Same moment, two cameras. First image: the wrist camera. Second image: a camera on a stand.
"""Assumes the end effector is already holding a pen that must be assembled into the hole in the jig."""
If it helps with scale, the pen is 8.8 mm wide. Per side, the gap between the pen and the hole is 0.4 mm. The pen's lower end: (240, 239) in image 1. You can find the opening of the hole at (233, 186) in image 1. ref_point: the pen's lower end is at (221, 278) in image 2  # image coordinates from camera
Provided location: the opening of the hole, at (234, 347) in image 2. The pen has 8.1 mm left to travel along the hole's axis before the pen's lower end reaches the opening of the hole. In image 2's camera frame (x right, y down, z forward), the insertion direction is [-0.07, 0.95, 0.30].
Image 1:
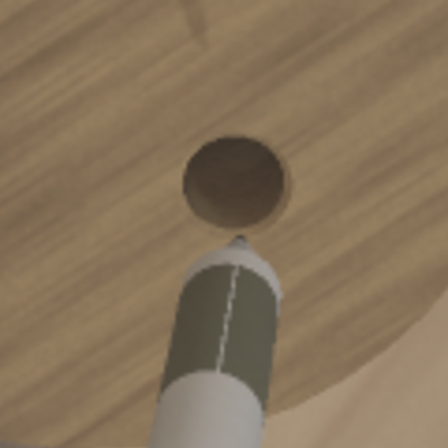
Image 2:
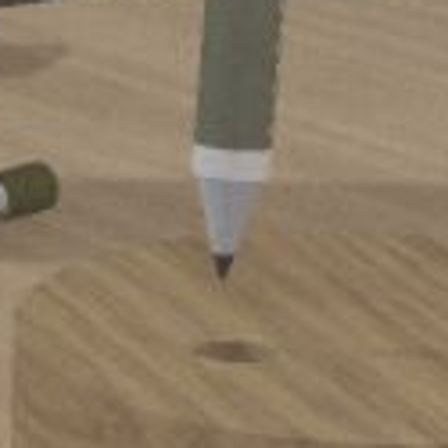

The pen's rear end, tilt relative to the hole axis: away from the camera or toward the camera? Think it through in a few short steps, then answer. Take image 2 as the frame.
Leading end at (221, 278)
20 mm back along its center line: (236, 103)
If it were straight, that would be at (228, 106)
The difference has a component of 5.1 px away from the camera
At about 2.15 px/mm, that's 5.1 / 2.15 = 2.4 mm
Its rear end leans asin(2.4 / 20) = 7° that way, so its leading end points toward the camera
Answer: Away
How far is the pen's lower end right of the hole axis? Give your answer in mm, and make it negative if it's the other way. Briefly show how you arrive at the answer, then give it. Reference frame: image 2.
Leading end at (221, 278), hole at (234, 347)
Gap along the axis ≈ 8.1 mm
Pushed straight in, it lands at (219, 346)
Its miss has a component of 15.7 px left
Scale that way ≈ 8.87 px/mm
Offset = 15.7 / 8.87 = 1.8 mm
Answer: -1.8
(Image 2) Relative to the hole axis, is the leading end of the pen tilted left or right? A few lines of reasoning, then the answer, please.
Leading end at (221, 278)
20 mm back along its center line: (236, 103)
If it were straight, that would be at (228, 106)
The difference has a component of 7.9 px right
At about 9.05 px/mm, that's 7.9 / 9.05 = 0.9 mm
Its rear end leans asin(0.9 / 20) = 3° that way, so its leading end points left
Answer: Left
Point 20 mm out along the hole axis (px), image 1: (245, 278)
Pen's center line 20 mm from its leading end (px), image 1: (224, 334)
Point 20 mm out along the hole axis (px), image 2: (241, 178)
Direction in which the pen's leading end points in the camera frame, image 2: [-0.10, 0.98, 0.18]
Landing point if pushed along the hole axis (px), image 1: (235, 203)
